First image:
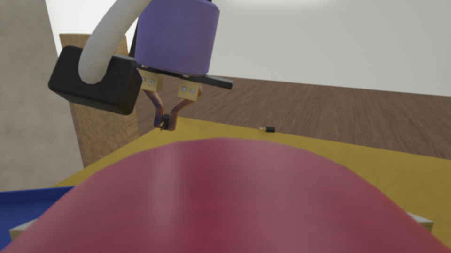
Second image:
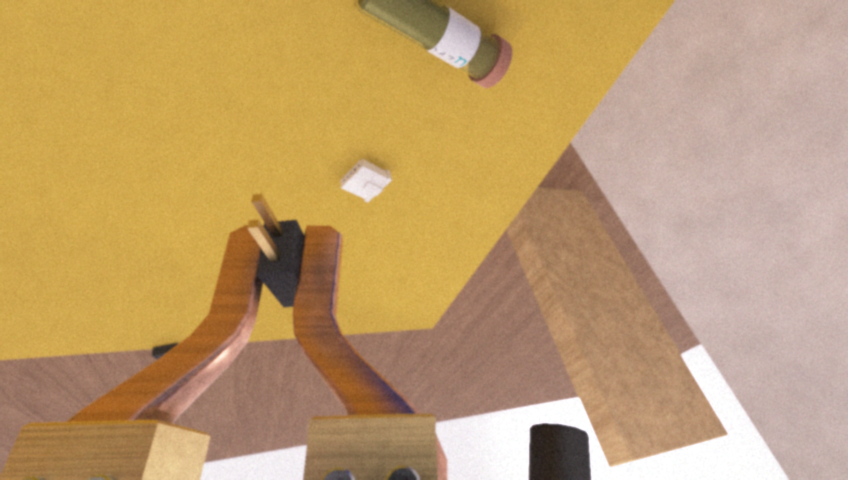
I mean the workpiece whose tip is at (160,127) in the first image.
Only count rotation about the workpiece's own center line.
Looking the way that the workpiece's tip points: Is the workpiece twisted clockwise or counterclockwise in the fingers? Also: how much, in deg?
5° clockwise
